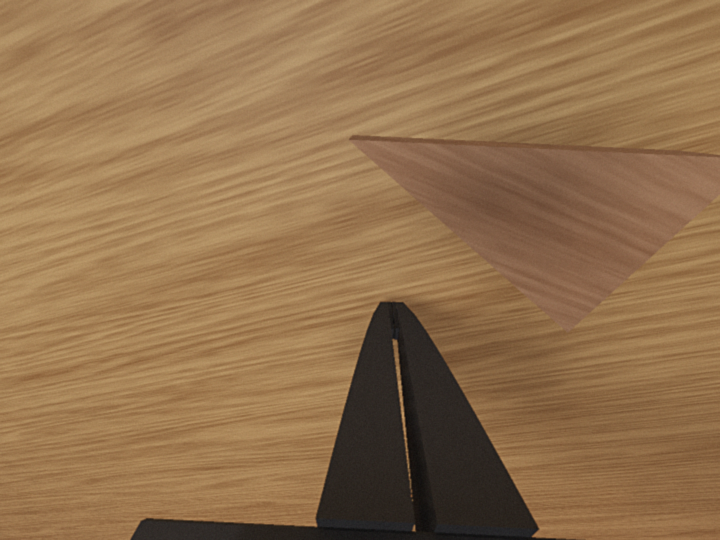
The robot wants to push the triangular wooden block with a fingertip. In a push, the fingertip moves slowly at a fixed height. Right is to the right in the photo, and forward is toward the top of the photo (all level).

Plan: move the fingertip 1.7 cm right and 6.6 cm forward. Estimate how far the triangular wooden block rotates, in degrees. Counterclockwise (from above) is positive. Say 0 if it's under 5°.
-34

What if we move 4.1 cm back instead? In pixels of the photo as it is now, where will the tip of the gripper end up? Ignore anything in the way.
[386, 370]

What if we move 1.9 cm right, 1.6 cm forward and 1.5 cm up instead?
[450, 298]
